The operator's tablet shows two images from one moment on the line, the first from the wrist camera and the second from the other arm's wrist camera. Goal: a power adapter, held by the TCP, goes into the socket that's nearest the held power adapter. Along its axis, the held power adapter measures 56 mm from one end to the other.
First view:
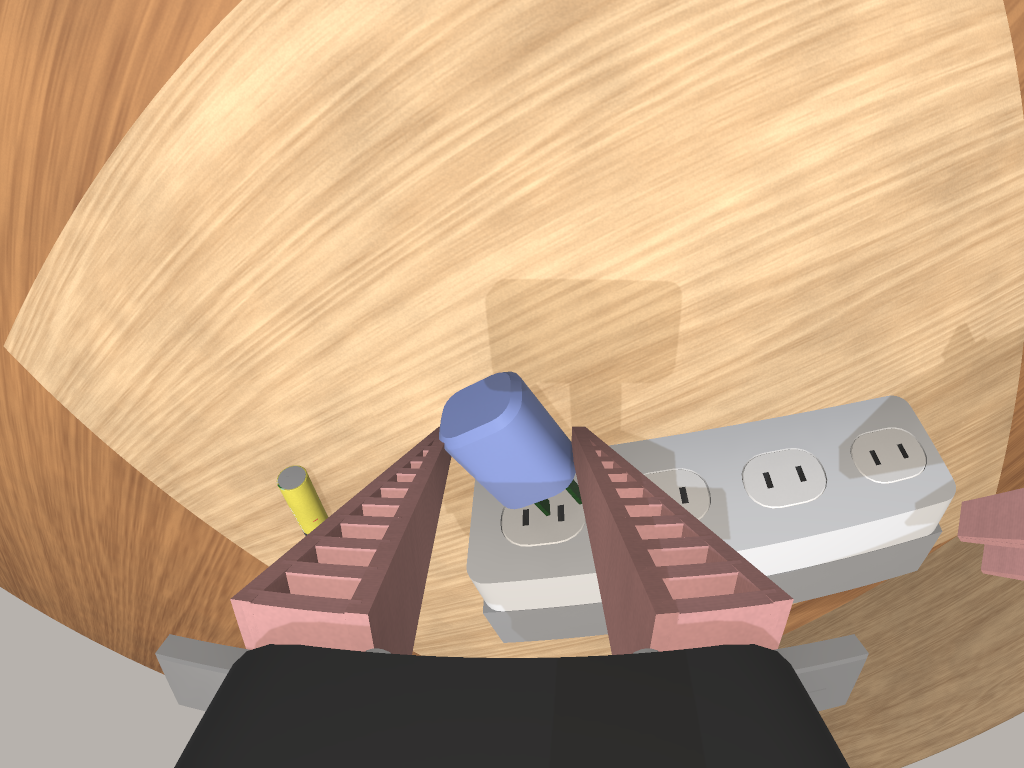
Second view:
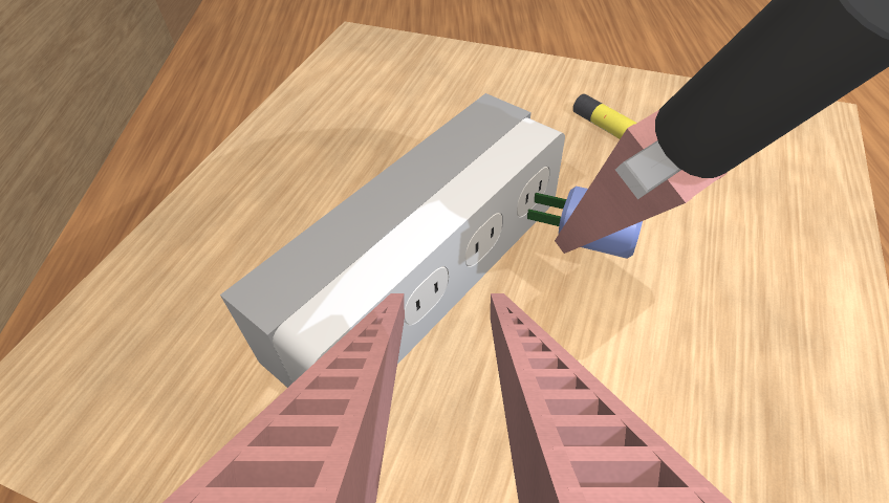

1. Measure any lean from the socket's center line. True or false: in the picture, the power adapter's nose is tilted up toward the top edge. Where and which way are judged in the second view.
False
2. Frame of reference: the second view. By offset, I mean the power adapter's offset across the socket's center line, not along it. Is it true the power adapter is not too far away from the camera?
Yes
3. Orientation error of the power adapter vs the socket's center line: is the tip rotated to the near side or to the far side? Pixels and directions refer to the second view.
Near side
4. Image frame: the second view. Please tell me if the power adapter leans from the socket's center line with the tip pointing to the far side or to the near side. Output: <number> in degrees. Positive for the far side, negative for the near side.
-11
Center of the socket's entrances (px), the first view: [543, 515]
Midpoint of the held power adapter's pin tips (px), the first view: [564, 503]
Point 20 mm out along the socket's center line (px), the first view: [531, 481]
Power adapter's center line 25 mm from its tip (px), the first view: [528, 464]
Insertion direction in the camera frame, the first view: [0.24, 0.74, 0.63]
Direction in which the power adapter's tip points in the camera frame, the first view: [0.52, 0.64, 0.57]
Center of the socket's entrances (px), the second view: [533, 192]
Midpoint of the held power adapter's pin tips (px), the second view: [531, 205]
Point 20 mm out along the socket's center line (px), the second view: [565, 208]
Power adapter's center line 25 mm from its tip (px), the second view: [578, 216]
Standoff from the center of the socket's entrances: 4.1 mm
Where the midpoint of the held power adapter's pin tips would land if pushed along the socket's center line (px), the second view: [524, 202]
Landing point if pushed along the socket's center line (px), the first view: [566, 509]
